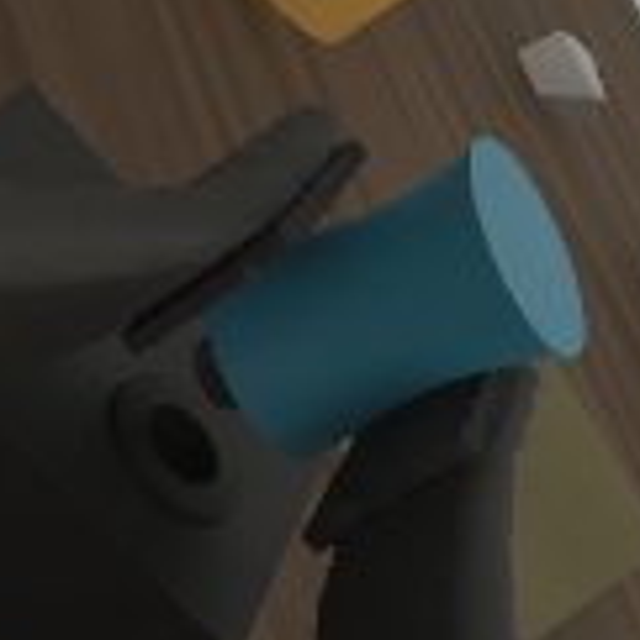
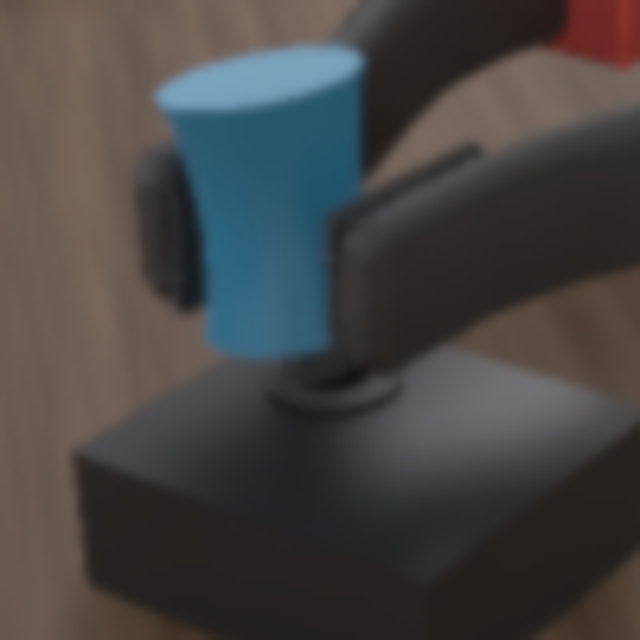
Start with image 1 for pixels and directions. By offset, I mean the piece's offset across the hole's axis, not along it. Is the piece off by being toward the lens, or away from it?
Away from the lens, 4.9 mm.

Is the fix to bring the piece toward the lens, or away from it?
Toward the lens, 4.9 mm.

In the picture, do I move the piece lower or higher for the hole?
Move it lower in the picture.

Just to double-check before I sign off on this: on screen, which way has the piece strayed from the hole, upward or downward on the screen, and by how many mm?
Upward, 3.2 mm

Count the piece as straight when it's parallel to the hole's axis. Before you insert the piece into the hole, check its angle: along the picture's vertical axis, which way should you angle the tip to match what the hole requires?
Down

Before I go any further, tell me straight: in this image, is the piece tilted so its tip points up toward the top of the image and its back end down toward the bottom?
Yes

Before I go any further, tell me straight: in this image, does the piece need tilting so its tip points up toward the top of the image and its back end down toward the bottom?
No
